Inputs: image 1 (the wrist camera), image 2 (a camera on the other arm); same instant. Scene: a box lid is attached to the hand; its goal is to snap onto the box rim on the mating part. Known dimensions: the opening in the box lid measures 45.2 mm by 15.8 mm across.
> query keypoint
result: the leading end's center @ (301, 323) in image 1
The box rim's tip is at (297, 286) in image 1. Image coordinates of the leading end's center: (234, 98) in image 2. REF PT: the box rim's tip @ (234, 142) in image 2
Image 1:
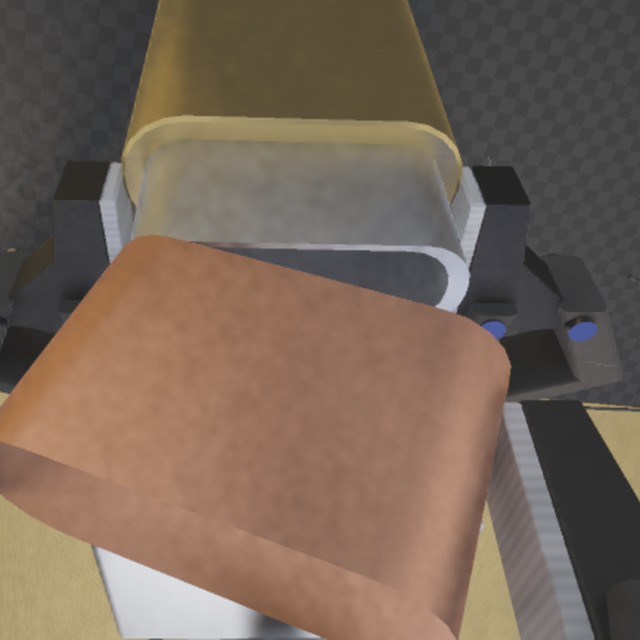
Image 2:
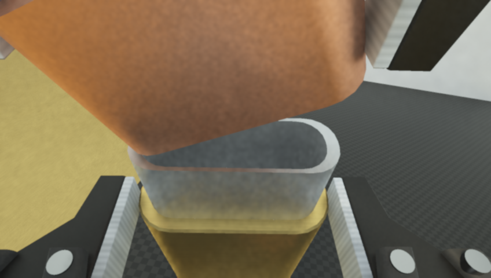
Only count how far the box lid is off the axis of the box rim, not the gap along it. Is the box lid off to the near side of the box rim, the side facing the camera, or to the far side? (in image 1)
near
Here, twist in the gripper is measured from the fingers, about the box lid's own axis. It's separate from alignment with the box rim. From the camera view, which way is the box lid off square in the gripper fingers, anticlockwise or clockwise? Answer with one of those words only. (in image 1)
anticlockwise
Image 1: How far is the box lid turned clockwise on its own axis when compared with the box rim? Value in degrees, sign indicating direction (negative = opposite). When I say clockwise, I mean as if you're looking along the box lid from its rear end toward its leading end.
-2.8
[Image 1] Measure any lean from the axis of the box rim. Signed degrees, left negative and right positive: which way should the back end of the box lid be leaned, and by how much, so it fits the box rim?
+22.0°
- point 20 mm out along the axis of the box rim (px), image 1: (303, 417)
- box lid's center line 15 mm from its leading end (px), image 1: (251, 428)
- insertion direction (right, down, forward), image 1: [-0.01, -0.72, 0.70]
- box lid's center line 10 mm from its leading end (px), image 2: (212, 56)
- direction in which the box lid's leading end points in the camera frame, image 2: [0.35, 0.58, 0.74]
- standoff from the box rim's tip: 9.3 mm
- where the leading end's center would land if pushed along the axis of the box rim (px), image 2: (234, 130)
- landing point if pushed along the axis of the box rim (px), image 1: (298, 267)
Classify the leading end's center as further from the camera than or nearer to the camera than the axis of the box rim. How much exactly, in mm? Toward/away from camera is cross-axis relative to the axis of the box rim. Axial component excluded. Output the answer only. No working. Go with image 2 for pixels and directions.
further, 3.3 mm
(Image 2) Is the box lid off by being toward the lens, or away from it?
Away from the lens, 3.3 mm.
